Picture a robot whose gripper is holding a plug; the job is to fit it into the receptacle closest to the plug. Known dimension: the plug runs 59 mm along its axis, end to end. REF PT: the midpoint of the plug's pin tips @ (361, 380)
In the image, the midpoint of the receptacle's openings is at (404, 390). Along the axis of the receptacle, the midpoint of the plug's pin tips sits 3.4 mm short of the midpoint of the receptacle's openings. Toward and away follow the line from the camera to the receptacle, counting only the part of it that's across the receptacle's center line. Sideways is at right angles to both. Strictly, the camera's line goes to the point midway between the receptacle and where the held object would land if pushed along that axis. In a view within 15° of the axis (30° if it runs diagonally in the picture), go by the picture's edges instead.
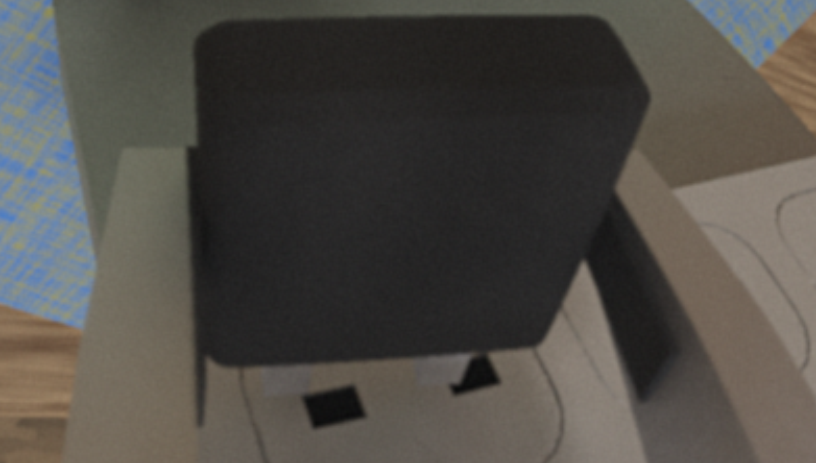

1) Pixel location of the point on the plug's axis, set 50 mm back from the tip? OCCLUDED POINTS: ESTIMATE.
(417, 122)
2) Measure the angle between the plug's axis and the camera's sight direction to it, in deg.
32°
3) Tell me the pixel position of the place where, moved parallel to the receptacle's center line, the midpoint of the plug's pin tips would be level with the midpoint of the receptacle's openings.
(357, 392)
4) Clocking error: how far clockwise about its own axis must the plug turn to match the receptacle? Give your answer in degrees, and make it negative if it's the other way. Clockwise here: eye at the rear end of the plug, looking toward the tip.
-11
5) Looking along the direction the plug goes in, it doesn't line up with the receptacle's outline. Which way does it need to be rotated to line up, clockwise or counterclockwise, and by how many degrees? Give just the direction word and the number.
counterclockwise 11
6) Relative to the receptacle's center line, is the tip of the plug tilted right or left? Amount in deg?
Right, 1°
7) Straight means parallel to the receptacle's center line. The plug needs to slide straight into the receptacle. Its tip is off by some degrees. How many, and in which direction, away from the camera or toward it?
2 degrees, away from the camera.
